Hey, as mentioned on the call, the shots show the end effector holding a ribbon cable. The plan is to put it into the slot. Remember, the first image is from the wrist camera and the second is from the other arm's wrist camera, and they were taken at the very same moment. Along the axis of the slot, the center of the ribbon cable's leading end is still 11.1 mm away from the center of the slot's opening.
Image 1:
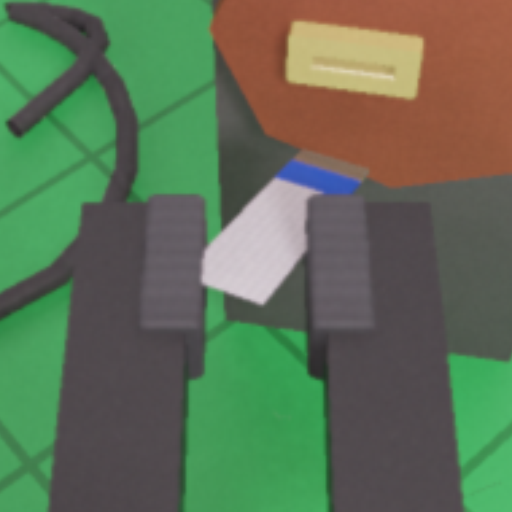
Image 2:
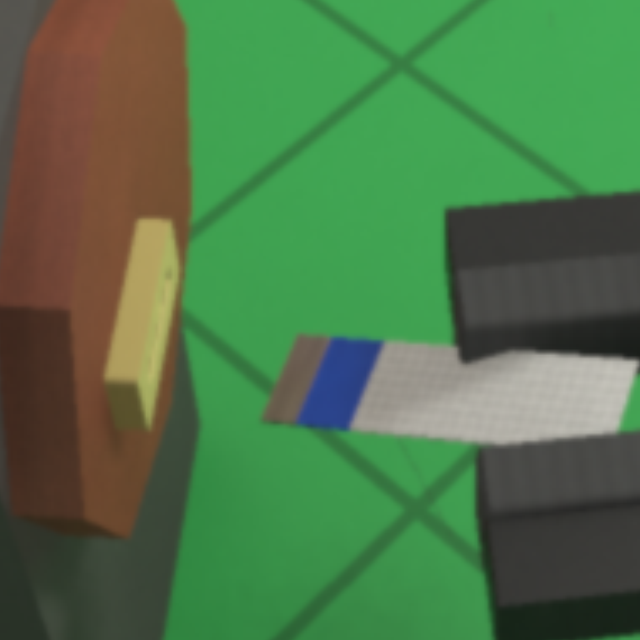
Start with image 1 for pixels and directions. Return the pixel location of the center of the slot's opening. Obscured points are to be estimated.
(352, 67)

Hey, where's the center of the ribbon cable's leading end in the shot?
(335, 160)

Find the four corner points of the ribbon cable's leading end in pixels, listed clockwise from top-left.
(302, 148), (369, 169), (369, 172), (302, 151)

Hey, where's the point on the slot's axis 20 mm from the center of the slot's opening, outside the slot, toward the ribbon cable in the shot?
(334, 172)

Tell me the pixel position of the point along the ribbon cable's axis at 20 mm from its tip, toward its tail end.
(280, 223)

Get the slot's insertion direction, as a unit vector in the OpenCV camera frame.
[0.18, -0.80, 0.58]

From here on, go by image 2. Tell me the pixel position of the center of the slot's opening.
(159, 324)

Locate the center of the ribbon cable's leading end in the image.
(280, 377)

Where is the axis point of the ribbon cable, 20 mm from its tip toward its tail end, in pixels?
(459, 393)

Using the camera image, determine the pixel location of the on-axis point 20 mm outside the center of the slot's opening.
(368, 335)

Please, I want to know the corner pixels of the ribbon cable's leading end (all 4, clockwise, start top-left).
(297, 333), (299, 336), (262, 422), (260, 419)

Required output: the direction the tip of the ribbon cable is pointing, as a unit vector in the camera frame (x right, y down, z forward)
[-0.91, -0.02, 0.42]

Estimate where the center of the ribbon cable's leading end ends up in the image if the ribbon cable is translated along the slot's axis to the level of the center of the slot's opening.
(167, 371)

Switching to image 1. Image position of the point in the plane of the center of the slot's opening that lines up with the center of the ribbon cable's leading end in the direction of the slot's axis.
(345, 104)

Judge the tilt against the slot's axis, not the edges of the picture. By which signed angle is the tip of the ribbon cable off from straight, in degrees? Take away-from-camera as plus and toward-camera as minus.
+20.7°

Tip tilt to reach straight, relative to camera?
20.7° toward the camera.

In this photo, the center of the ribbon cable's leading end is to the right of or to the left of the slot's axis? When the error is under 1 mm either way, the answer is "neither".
neither

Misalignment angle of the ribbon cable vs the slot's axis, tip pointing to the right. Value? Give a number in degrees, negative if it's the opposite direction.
15.6

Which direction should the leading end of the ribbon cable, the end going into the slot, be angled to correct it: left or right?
left

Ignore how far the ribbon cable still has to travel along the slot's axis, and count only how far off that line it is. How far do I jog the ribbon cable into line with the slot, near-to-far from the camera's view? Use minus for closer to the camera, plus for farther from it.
-7.7 mm

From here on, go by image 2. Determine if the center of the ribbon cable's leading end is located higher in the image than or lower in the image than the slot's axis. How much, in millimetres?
4.5 mm lower

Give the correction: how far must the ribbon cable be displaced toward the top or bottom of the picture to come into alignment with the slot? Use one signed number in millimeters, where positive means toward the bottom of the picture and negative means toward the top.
-4.5 mm
